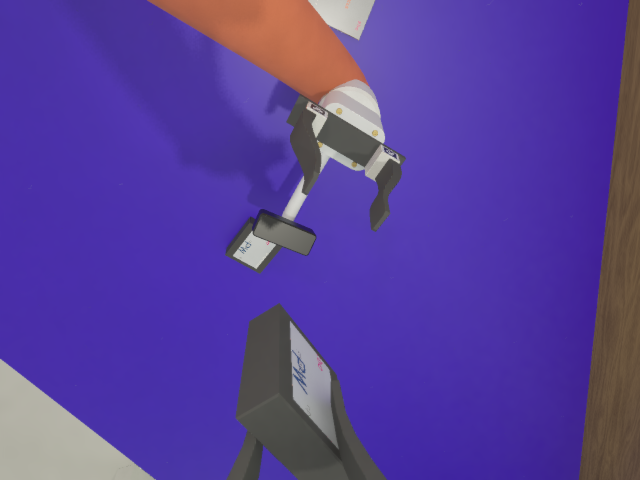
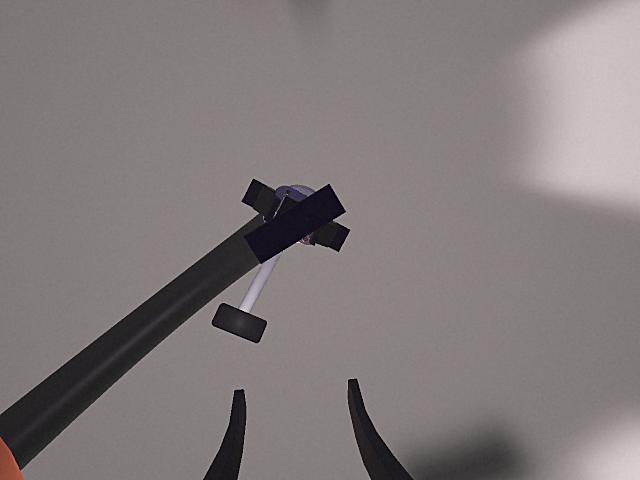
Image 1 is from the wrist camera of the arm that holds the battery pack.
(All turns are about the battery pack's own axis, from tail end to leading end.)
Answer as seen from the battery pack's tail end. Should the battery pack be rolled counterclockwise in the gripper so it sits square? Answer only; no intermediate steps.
no
